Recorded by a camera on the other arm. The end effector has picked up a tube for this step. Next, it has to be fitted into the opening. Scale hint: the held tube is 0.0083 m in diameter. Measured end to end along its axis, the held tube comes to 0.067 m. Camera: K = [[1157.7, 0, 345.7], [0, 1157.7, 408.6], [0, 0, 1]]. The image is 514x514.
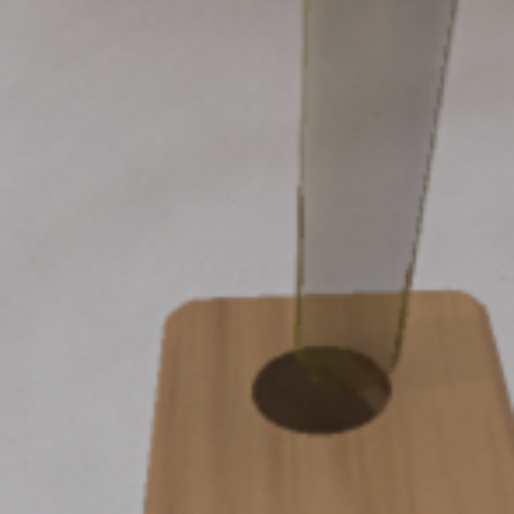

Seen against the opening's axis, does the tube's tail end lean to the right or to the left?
Right
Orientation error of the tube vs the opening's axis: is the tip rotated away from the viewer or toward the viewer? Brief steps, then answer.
If it were straight, the tube would be seen about 52° from end-on
It's seen about 34° from end-on
Its tail end leans 52 - 34 = 18° toward the viewer, so its tip points away from the viewer
Answer: Away
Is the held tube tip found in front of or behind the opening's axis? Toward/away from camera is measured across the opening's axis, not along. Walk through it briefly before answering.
Tip at (347, 350), opening at (321, 388)
Gap along the axis ≈ 1.3 mm
Pushed straight in, it lands at (347, 364)
Its miss has a component of 23.8 px away from the viewer
Scale that way ≈ 8.1 px/mm
Offset = 23.8 / 8.1 = 2.9 mm
Answer: Behind
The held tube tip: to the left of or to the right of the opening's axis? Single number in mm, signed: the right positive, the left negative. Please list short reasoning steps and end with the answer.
Tip at (347, 350), opening at (321, 388)
Gap along the axis ≈ 1.3 mm
Pushed straight in, it lands at (347, 364)
Its miss has a component of 26.1 px to the right
Scale that way ≈ 12.89 px/mm
Offset = 26.1 / 12.89 = 2.0 mm
Answer: +2.0
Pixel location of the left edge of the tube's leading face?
(299, 350)
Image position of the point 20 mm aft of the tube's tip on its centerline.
(364, 172)
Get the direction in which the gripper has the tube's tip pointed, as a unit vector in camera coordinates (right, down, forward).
[-0.05, 0.52, 0.85]
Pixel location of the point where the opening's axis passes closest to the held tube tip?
(321, 374)
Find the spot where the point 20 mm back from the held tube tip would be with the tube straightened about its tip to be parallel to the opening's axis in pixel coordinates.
(345, 112)
